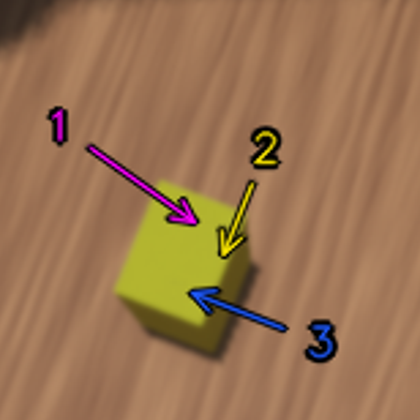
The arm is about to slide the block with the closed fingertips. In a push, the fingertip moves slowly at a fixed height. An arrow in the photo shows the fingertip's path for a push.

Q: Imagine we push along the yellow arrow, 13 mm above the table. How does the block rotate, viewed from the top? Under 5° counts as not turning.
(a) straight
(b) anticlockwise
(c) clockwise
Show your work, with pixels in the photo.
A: The push goes from [252, 183] to [223, 254].
In the photo, it goes mostly down.
The center of mass is at [189, 273]. Projected to the push's height, it's at [191, 279].
The push's line passes right of the center of mass.
Pushing down, right of the center of mass, turns it clockwise.
Answer: c
